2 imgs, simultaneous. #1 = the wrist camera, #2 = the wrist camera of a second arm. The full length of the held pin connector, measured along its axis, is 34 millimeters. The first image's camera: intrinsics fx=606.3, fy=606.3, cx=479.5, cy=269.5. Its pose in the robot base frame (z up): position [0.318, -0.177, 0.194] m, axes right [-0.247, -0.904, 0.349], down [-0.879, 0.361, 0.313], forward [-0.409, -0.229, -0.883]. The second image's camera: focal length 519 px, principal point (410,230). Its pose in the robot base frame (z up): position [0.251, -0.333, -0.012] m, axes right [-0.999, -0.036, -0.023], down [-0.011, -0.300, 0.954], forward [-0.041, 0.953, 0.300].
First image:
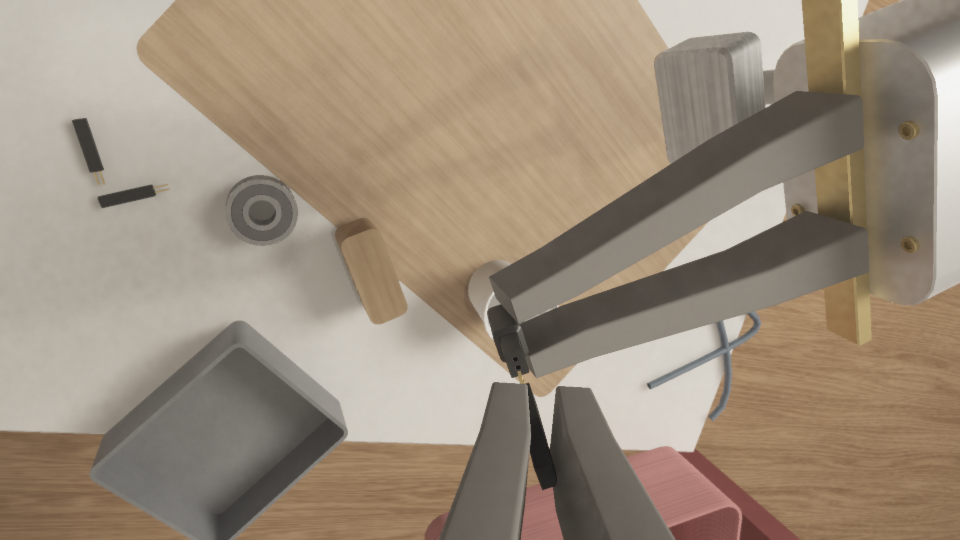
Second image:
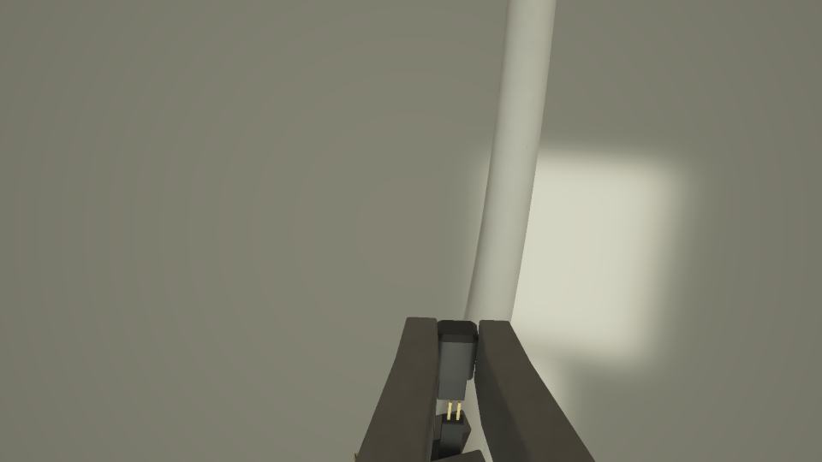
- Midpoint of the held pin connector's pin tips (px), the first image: (520,376)
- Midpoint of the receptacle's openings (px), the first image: (516,363)
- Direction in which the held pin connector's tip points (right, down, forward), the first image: [-0.09, -0.40, 0.91]
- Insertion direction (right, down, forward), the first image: [-0.10, -0.40, 0.91]
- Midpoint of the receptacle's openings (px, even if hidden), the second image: (450,393)
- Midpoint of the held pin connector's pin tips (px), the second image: (454,401)
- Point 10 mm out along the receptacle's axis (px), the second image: (447,416)
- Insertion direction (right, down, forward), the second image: [0.03, -0.84, -0.54]
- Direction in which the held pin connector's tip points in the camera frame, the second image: [0.03, -0.83, -0.55]
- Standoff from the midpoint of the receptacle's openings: 3.5 mm
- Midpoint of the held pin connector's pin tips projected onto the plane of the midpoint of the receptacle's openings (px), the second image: (455,393)
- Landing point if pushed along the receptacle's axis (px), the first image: (518,368)
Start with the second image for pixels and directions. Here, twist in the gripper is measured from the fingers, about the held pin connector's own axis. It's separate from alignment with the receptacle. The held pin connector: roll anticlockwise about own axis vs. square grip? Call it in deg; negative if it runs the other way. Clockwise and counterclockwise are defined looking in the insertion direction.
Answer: 21
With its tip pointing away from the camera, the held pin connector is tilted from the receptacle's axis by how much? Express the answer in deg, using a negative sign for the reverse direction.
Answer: -1
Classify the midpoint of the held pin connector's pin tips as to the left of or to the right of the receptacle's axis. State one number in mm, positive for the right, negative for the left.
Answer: 1.5
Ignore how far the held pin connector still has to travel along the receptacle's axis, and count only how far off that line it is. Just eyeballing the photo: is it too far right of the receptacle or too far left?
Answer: It's too far right.
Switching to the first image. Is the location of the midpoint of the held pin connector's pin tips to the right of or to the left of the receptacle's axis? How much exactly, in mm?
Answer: 0.0 mm
